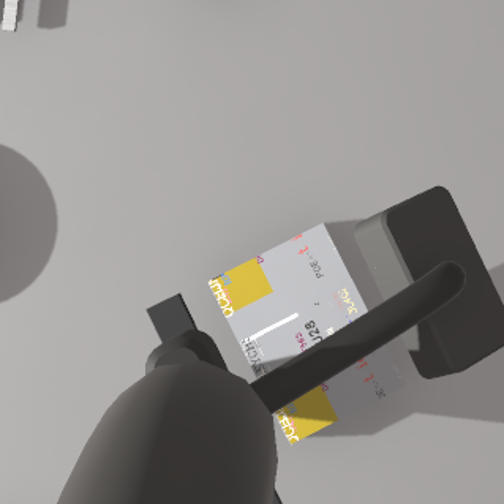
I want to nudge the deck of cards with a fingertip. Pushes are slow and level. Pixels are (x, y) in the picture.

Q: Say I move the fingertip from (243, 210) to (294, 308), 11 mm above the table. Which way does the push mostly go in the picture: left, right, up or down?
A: down

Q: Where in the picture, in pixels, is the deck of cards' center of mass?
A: (306, 331)

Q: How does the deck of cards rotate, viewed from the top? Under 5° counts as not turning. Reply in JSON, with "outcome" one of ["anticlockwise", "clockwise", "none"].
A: {"outcome": "none"}
